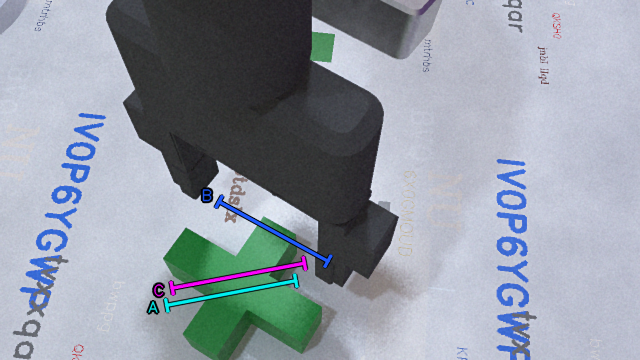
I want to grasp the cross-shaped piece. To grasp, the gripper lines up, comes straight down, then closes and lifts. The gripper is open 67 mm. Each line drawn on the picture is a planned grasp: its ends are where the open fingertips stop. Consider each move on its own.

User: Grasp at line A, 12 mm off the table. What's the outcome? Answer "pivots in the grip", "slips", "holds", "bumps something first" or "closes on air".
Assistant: holds

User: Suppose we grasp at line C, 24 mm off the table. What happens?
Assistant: It's held firmly, and lifts cleanly.
